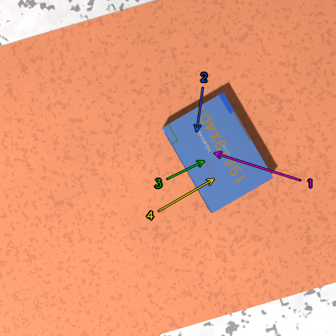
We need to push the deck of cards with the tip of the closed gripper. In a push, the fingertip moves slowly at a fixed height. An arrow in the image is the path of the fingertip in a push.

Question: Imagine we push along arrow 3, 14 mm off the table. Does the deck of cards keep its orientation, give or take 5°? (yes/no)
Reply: yes
